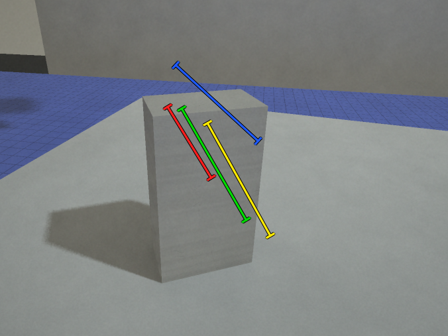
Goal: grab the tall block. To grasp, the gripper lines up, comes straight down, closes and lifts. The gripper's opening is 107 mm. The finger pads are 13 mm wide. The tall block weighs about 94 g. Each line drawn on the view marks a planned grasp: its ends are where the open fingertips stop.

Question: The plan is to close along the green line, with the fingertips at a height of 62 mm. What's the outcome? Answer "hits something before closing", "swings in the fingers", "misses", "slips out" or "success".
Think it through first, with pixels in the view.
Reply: Open fingertips: (181, 108) and (246, 220)
Way in: clear.
The fingers overlap it by 21 mm from their tips.
Width at the pads: 27 mm
Once gripped, the pads press on it head-on.
Weight: about 94 g
Center of mass: (201, 185), 1 mm horizontally from the middle of where it's gripped
The pads can hold that.
Answer: success
